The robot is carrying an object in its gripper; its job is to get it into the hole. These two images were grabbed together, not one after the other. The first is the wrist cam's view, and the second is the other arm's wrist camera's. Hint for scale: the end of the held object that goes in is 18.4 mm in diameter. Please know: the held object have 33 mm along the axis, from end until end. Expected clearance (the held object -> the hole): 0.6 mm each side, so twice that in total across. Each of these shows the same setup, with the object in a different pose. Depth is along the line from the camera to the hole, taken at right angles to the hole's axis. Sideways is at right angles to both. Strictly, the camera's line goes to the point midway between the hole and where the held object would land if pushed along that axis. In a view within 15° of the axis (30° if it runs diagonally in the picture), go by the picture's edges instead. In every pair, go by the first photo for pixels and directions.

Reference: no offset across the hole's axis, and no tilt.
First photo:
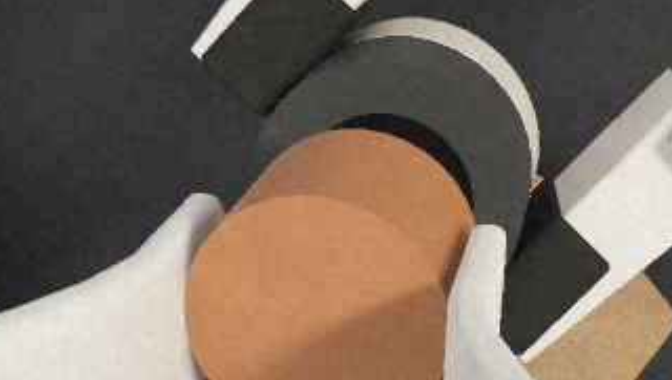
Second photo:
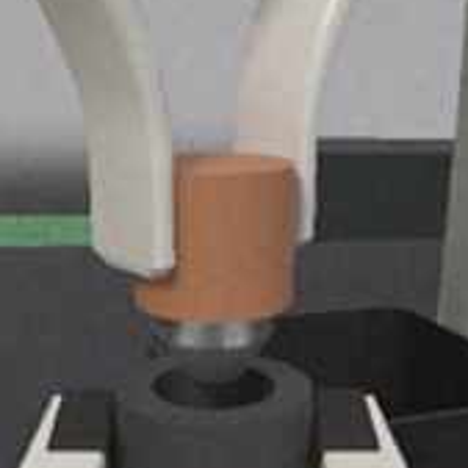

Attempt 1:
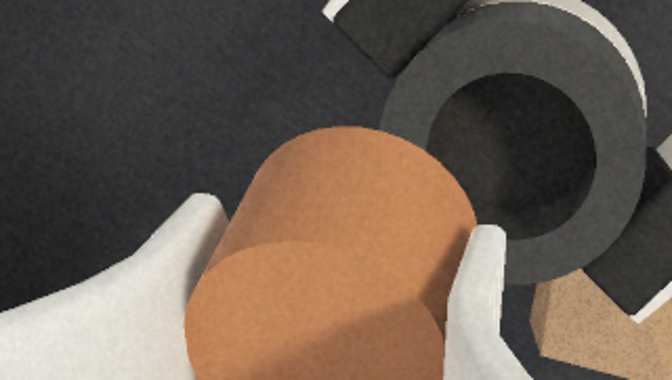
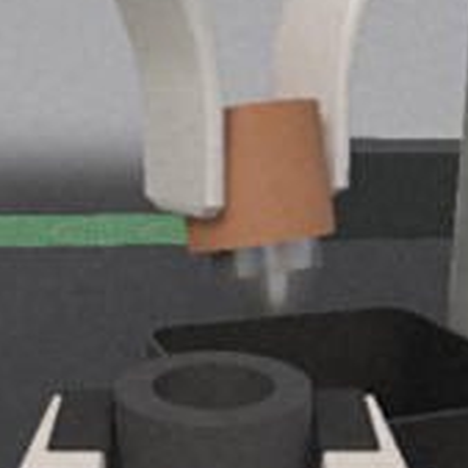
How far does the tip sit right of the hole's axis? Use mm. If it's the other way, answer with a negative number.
-11.8
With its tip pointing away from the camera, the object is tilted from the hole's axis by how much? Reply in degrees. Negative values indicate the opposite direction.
-12
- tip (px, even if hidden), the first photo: [384, 176]

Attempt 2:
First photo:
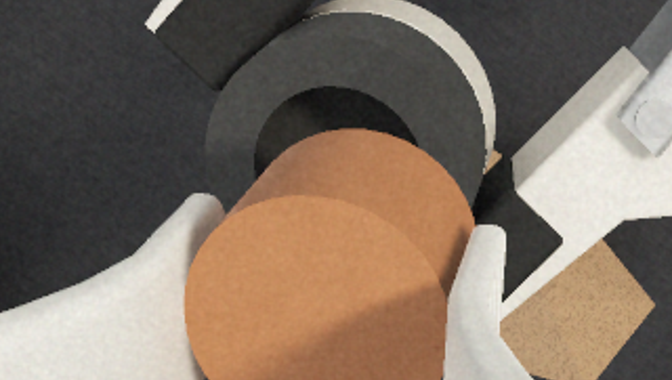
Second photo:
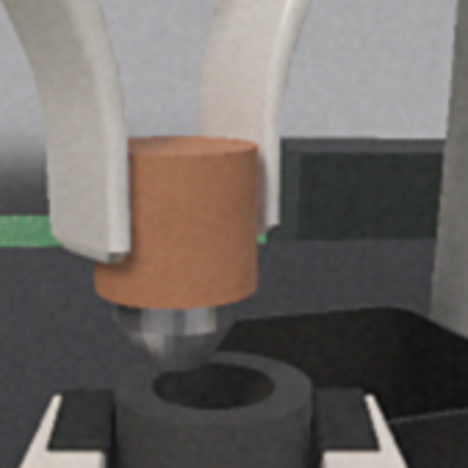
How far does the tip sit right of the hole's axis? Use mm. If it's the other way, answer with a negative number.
+5.8
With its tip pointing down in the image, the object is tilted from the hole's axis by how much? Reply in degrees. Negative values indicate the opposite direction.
0
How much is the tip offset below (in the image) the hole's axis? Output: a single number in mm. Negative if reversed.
+2.1
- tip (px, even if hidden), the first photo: [382, 206]

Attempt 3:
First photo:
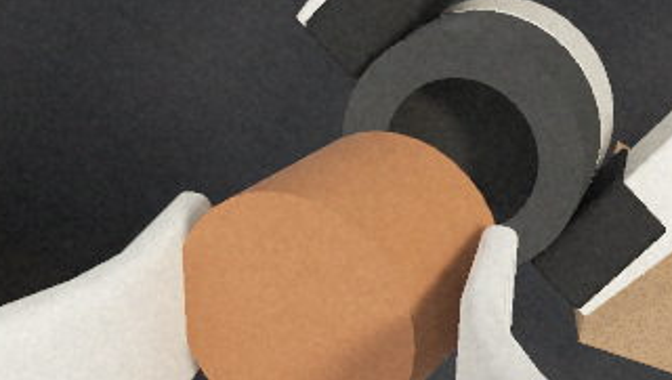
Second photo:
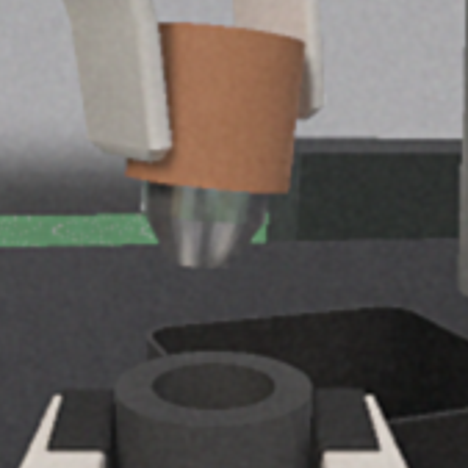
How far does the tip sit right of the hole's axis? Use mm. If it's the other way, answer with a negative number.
+2.9
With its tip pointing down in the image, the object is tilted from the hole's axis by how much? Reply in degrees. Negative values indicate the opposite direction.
0
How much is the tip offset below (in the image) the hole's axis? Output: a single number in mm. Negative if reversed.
+0.2
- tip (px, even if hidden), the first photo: [439, 212]

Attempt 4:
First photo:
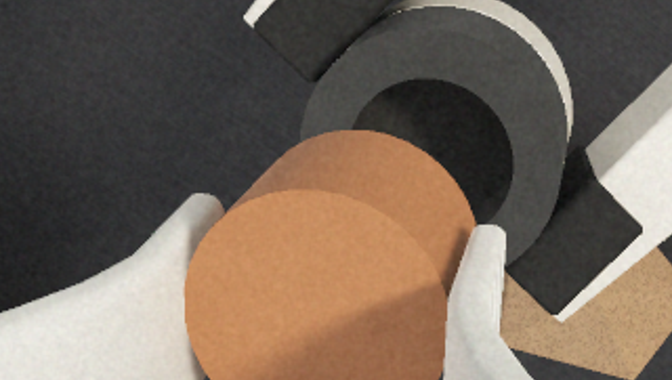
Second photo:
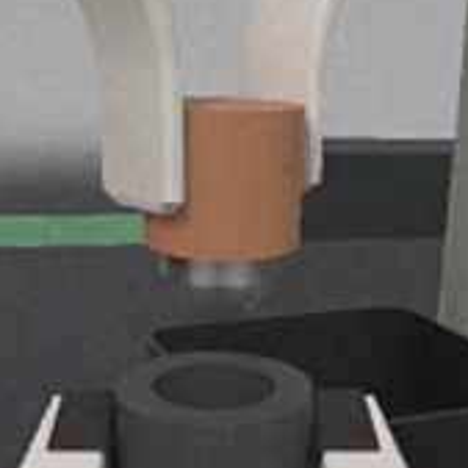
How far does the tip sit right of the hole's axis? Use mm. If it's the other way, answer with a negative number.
-2.0
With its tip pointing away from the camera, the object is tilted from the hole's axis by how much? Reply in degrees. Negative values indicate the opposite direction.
+1
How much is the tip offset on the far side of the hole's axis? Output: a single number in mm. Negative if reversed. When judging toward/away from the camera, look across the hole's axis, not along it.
+3.9
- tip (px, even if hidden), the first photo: [384, 210]

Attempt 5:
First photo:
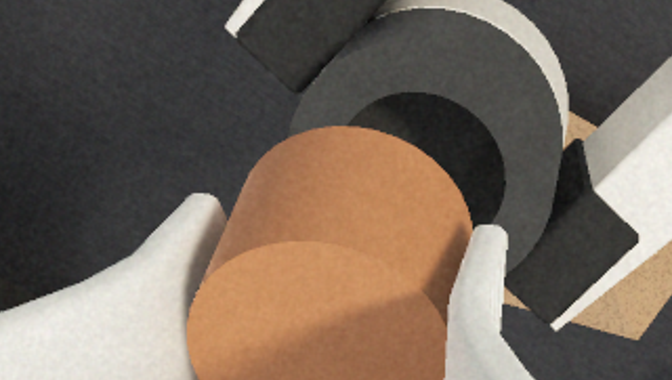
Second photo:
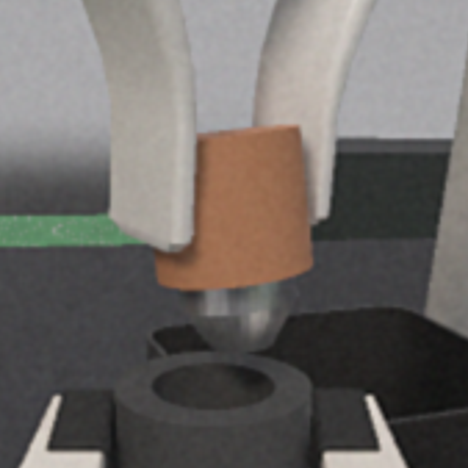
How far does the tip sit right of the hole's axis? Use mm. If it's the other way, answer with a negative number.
-4.7
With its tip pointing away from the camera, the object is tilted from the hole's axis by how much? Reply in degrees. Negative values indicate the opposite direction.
-5
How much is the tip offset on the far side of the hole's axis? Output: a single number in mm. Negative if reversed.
-0.4
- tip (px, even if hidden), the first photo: [372, 175]
